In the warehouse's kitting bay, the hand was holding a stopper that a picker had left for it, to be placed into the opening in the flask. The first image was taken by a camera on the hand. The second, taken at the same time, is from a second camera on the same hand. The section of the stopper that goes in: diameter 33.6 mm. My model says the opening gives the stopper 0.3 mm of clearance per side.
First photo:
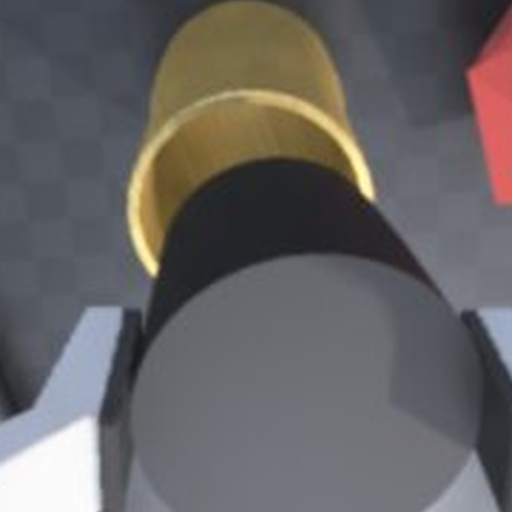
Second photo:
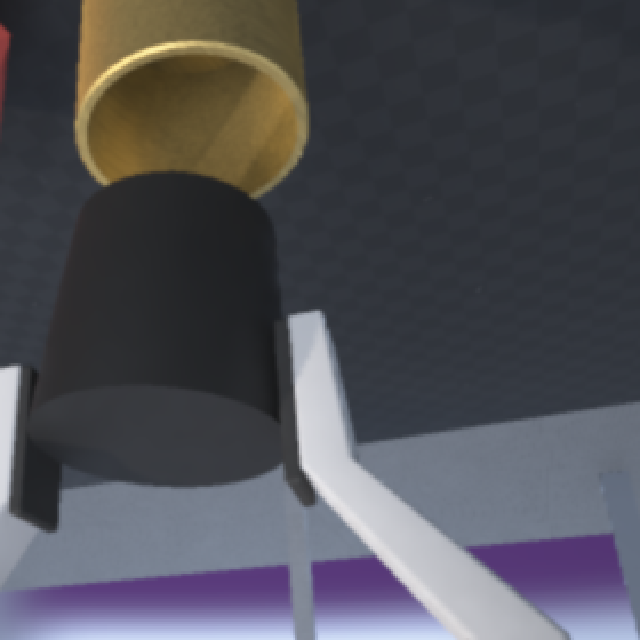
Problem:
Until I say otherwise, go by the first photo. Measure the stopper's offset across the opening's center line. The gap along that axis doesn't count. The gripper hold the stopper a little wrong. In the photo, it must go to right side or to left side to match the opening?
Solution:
Left side

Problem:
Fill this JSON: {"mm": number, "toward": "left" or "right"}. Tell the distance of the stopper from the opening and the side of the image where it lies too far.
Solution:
{"mm": 2.9, "toward": "right"}

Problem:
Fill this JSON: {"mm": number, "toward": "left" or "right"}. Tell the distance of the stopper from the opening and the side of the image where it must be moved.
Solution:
{"mm": 2.9, "toward": "left"}

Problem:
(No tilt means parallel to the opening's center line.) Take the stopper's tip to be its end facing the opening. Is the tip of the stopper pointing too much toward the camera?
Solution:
Yes

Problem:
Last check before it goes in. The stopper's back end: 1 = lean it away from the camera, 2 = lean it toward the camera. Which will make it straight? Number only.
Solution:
2

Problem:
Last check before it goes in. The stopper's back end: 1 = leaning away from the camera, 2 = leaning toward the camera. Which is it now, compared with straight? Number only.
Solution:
1

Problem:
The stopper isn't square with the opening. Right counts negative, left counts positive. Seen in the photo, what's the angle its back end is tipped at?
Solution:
-4°

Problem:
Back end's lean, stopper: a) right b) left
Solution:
a

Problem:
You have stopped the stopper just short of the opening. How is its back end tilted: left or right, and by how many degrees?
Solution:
Right, 4°
